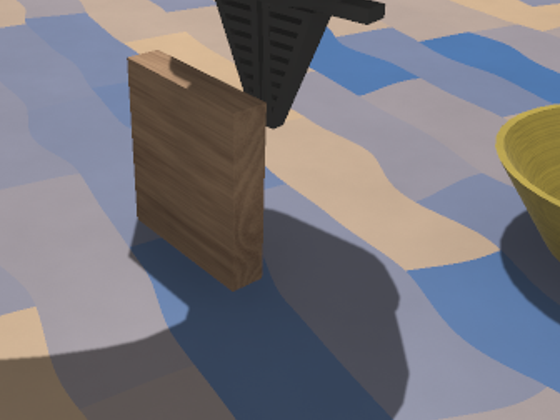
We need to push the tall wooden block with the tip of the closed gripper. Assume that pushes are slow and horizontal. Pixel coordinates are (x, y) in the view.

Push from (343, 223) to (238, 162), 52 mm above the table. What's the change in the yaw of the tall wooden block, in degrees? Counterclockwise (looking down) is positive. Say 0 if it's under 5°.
0
